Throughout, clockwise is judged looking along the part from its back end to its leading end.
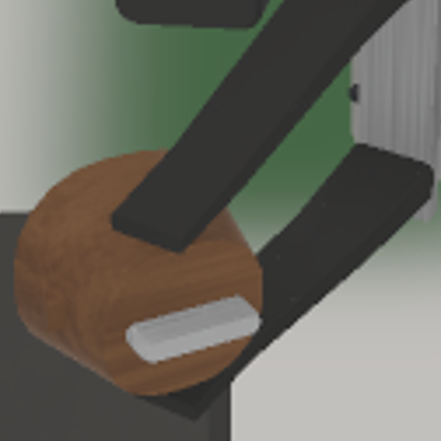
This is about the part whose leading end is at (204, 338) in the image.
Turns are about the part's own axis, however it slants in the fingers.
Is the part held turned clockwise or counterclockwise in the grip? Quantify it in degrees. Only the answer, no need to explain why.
Counterclockwise, 10°
